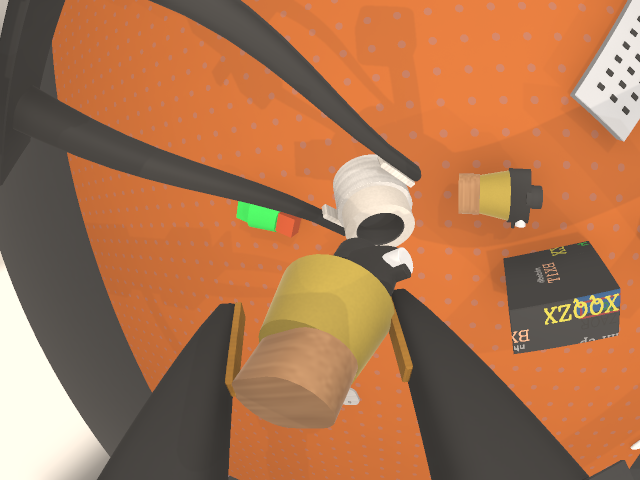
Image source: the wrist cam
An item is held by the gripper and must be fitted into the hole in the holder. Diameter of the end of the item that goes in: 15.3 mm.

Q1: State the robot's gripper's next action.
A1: Swing the item's rear end 22° right and 22° away from the camera, pivoting on its leading end. Move the item 8.3 mm right. Then slide it straight in.
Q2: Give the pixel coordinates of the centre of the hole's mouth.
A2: [380, 230]
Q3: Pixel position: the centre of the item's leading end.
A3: [360, 257]
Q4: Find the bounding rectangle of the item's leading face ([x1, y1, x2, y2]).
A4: [338, 237, 382, 275]
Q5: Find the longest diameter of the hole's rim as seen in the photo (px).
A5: 46 px
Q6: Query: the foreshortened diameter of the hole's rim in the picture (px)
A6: 30 px
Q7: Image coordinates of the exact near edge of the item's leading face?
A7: [359, 237]
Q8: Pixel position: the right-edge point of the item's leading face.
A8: [382, 257]
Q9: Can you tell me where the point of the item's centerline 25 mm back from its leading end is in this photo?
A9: [332, 310]
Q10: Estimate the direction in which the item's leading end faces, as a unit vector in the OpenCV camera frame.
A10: [0.39, -0.54, 0.75]
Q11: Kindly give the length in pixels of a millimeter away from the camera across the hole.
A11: 1.9
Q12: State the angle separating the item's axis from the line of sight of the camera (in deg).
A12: 39°
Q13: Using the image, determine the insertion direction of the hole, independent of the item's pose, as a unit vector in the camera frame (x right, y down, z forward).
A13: [-0.08, -0.77, 0.63]
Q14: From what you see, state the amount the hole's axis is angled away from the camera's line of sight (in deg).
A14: 50°
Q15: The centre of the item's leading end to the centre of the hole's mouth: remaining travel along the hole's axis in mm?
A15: 9.4 mm
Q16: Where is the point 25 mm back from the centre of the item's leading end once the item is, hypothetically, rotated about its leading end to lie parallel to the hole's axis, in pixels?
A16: [373, 328]
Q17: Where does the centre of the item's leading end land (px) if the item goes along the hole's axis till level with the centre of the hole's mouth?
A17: [356, 234]
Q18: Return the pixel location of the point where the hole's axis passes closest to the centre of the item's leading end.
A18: [386, 252]
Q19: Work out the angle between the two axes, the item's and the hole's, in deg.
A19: 31°
